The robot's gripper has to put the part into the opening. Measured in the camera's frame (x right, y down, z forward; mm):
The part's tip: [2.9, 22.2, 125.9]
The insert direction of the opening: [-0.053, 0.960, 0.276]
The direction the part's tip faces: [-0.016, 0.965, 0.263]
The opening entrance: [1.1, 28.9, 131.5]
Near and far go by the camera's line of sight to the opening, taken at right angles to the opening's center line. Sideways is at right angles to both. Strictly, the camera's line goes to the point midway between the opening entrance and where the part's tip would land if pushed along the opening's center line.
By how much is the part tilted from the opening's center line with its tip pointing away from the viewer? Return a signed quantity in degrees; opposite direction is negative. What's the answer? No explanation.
-0.7
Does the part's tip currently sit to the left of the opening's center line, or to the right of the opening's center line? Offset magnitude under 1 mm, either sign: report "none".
right
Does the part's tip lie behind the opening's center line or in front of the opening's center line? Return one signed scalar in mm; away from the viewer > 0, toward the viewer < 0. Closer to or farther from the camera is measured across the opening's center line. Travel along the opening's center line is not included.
-3.4
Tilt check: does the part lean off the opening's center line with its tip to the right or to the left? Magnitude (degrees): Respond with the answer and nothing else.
right, 2.2 deg
